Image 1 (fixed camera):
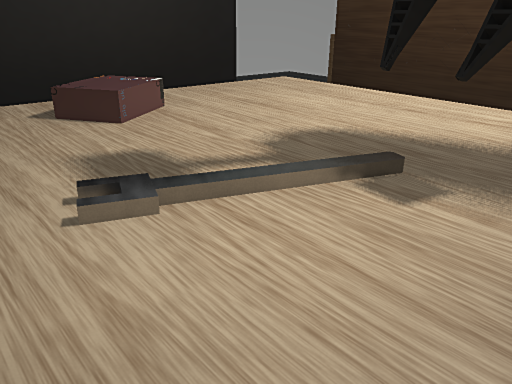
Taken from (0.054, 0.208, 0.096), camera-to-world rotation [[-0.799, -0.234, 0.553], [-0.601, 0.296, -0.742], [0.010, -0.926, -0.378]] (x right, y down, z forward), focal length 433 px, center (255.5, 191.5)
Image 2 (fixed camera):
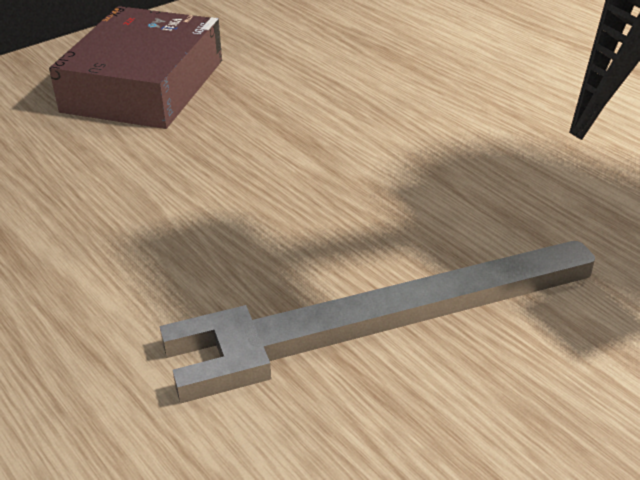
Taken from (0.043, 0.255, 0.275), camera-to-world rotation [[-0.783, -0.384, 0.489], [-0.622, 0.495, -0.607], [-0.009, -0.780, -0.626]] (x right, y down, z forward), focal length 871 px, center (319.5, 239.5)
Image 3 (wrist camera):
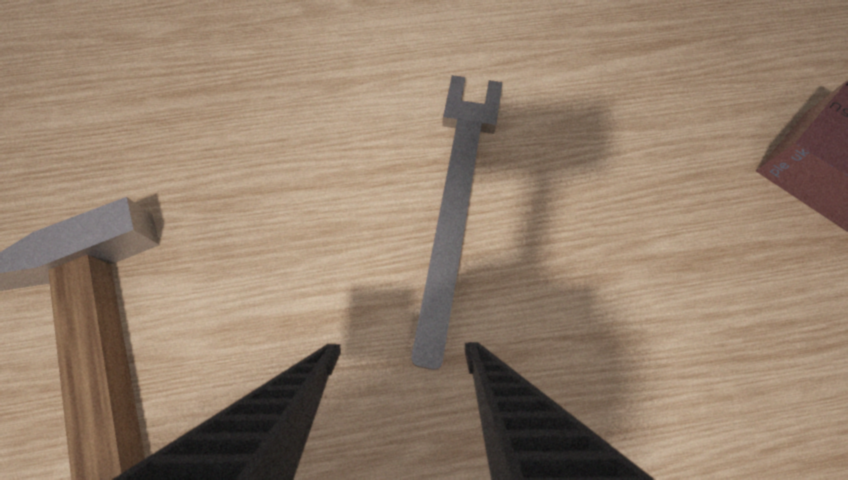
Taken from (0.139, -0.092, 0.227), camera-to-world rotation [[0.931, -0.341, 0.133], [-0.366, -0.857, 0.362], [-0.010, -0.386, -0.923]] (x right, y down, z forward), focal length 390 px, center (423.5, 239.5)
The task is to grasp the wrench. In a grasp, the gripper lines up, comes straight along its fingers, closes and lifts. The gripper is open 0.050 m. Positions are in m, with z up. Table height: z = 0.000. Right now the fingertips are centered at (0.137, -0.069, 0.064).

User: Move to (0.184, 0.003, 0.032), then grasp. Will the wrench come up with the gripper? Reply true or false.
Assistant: false

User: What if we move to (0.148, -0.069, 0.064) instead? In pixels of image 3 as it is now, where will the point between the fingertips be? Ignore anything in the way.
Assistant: (427, 337)

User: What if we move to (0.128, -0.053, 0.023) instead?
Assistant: (380, 335)
